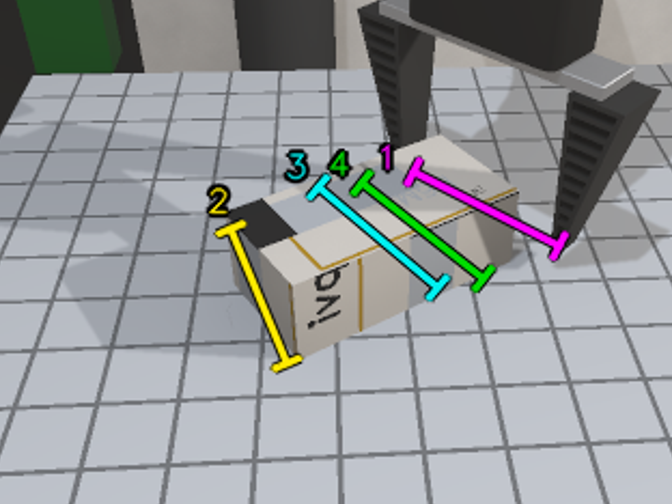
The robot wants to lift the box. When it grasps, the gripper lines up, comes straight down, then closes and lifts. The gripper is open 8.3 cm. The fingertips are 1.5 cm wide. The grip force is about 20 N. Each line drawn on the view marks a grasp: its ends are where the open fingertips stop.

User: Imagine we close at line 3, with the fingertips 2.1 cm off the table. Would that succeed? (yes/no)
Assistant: yes
